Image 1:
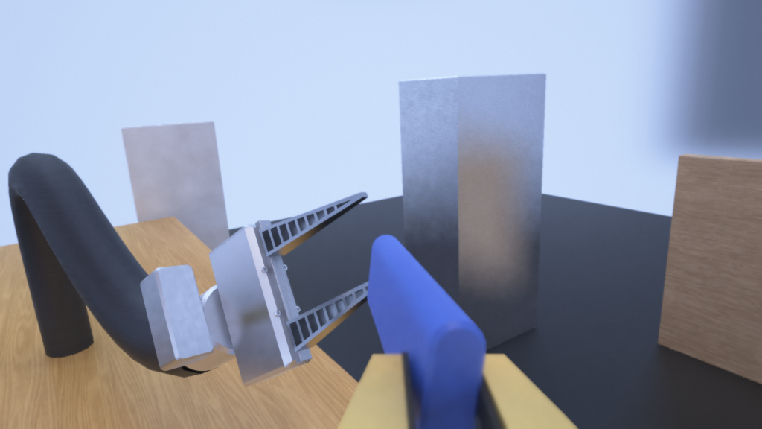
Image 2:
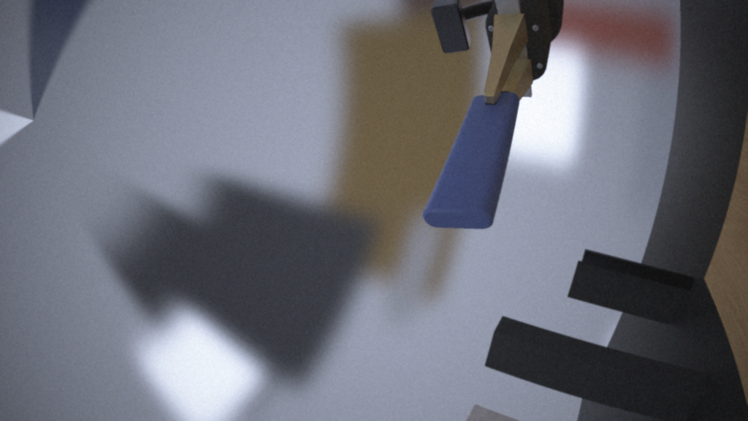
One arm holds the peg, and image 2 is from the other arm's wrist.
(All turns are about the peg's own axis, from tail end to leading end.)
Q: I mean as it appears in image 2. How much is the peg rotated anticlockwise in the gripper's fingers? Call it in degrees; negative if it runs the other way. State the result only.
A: 6

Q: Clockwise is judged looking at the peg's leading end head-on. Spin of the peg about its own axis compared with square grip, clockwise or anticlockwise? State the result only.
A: Anticlockwise

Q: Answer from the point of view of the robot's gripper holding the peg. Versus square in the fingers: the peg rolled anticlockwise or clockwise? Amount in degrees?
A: 6 degrees clockwise
